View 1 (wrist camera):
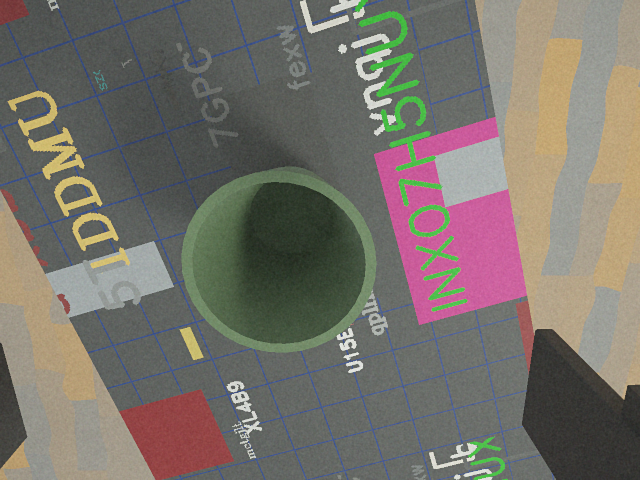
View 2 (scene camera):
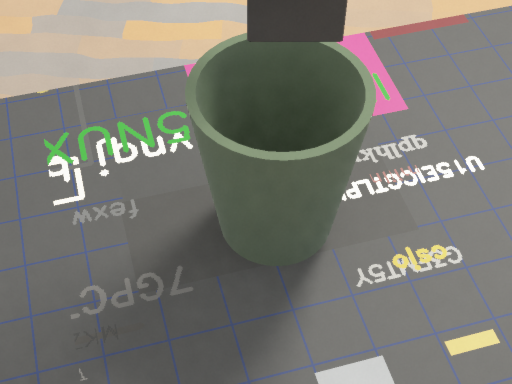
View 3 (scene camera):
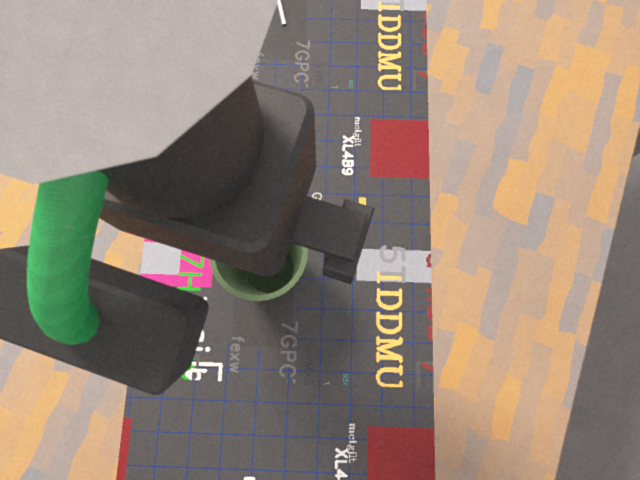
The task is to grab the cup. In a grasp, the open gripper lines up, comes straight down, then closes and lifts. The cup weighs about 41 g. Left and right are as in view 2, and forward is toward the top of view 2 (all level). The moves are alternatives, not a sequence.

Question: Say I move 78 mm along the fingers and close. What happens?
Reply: It's held firmly, and lifts cleanly.

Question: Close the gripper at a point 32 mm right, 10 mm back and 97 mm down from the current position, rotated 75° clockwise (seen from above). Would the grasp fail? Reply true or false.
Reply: true

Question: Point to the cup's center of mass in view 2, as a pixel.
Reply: (277, 164)

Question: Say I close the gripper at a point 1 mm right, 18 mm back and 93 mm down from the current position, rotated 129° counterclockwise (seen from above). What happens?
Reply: It's held firmly, and lifts cleanly.

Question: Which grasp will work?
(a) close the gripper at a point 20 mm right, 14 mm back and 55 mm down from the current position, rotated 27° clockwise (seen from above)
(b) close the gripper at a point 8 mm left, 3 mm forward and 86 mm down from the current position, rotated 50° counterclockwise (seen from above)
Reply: (b)

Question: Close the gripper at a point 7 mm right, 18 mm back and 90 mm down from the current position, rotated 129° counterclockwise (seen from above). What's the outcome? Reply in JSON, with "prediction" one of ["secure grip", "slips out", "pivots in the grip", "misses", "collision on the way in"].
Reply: {"prediction": "secure grip"}

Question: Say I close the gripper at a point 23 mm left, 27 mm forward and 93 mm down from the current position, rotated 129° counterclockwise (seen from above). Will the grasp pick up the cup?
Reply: No

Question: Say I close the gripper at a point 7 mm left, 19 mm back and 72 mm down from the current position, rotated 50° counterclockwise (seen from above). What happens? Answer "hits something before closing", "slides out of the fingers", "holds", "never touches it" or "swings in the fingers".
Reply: holds

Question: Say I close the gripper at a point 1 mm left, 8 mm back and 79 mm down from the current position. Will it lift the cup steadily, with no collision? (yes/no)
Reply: yes
